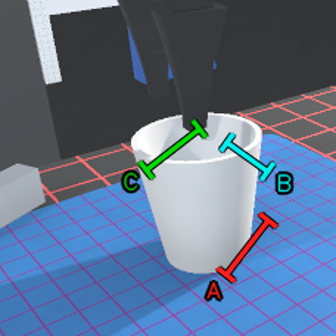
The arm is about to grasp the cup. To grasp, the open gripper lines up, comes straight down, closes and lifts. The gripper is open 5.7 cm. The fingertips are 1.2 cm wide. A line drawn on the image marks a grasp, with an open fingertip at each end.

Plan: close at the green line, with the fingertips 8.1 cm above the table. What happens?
The fingers miss it, and close on air.
